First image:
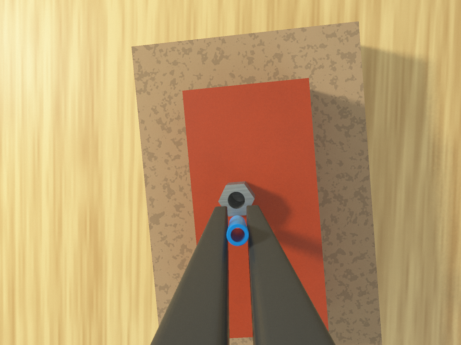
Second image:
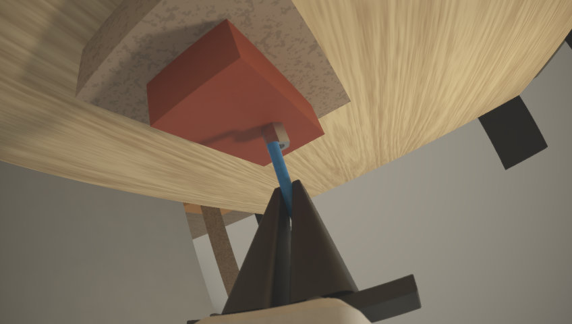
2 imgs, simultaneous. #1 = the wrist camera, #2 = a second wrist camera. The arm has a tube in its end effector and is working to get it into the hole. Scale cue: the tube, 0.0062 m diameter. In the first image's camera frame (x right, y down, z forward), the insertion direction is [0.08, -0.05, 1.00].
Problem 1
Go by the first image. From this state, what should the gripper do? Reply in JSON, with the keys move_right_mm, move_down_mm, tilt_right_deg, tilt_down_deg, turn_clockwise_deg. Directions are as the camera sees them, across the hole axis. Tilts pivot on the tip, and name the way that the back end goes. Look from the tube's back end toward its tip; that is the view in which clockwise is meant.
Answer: {"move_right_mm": -0.5, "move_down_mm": -9.0, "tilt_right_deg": -4, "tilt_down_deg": 6, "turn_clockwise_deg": 0}
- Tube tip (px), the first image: (237,223)
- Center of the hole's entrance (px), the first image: (236,200)
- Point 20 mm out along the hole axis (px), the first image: (232,207)
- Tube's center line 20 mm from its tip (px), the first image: (237,227)
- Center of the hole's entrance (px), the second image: (279,147)
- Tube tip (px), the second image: (272,143)
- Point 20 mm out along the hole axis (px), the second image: (291,179)
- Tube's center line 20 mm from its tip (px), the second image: (284,179)
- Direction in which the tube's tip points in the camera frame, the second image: [-0.31, -0.92, 0.23]
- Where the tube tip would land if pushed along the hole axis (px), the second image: (272,142)
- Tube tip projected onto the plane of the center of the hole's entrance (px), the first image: (237,223)
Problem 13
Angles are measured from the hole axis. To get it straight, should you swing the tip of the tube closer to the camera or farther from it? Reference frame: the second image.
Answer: farther
